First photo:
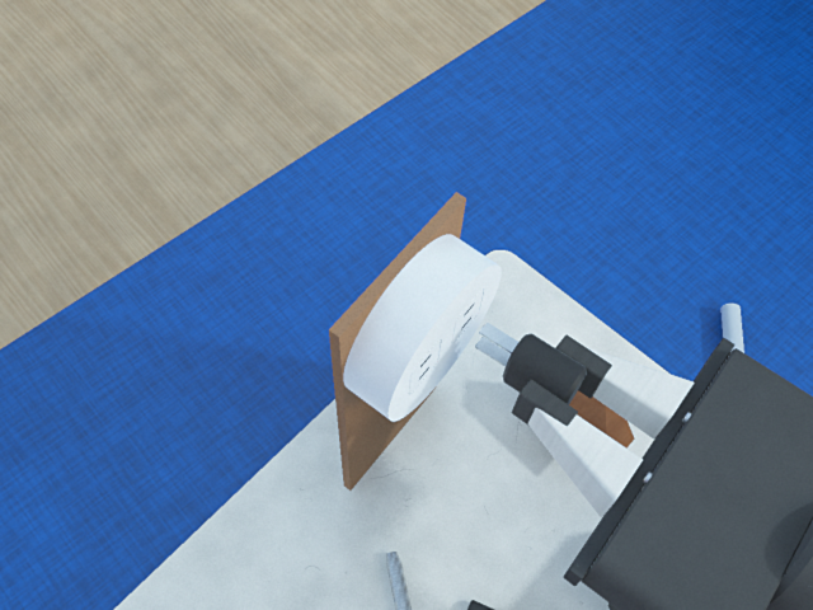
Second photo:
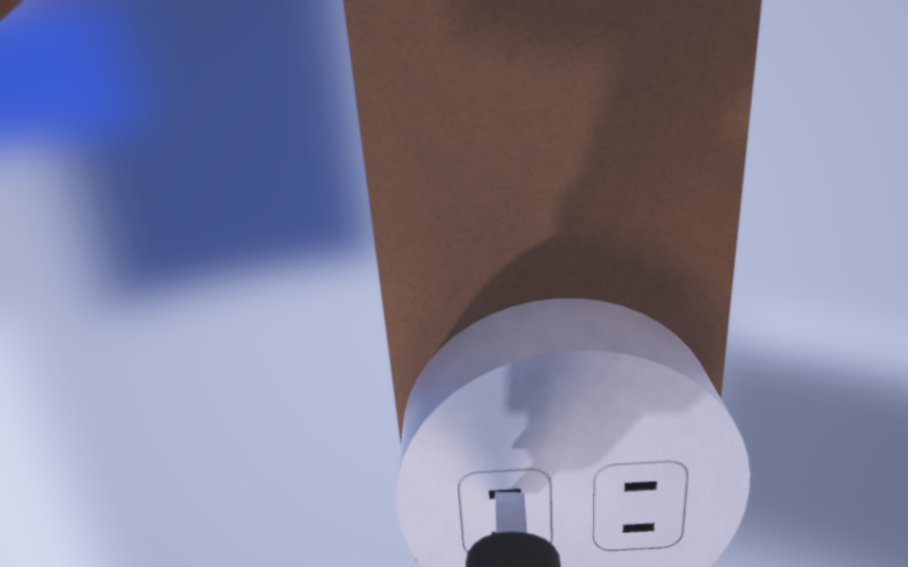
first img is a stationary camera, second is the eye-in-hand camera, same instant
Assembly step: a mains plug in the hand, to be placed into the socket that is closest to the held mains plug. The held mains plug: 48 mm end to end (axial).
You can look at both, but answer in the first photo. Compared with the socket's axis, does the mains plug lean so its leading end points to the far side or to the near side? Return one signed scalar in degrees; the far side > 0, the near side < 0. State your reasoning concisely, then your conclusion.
If it were straight, the mains plug would be seen about 80° from end-on
It's seen about 80° from end-on
Its tail end leans 80 - 80 = 0°
Answer: 0
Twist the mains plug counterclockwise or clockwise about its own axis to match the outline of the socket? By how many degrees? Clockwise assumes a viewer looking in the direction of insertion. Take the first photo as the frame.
4 degrees counterclockwise
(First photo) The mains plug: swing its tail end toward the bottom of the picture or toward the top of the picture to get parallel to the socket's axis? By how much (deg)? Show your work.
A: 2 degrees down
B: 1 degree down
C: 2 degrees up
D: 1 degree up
Leading end at [480, 334]
30 mm back along its center line: [538, 371]
If it were straight, that would be at [536, 373]
The difference has a component of 2.5 px toward the top of the picture
At about 2.3 px/mm, that's 2.5 / 2.3 = 1.1 mm
Its tail end leans asin(1.1 / 30) = 2° that way, so its leading end points toward the bottom of the picture
Answer: A
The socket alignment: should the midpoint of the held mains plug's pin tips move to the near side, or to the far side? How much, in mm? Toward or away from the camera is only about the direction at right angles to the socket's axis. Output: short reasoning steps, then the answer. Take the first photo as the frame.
The first photo: leading end at [480, 334], socket at [467, 316]
The second photo: leading end at [508, 515], socket at [506, 514]
Let g be the gap along the axis, d the offset away from the first photo's camera, and s the offset downward in the first photo
s ≈ 3.4 mm
In the first photo it looks 9.2 mm out along the axis: 0.98 g + 0.2 d = 9.2
In the second photo it looks 0.3 mm out along the axis: 0.69 g - 0.66 d - 0.3 s = 0.3
Solving: g = 8.1 mm, d = 6.4 mm
Answer: 6.4 mm to the near side
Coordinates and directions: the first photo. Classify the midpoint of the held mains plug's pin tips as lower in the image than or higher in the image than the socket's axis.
Lower
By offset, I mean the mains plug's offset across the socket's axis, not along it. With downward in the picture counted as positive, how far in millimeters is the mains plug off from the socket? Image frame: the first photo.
+3.4 mm
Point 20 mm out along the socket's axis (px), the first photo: [505, 342]
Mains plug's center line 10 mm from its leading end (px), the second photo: [510, 550]
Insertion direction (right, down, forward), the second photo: [0.00, -0.43, 0.90]
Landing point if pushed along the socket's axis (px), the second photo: [506, 490]
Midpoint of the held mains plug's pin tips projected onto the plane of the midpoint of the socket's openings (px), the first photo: [465, 324]
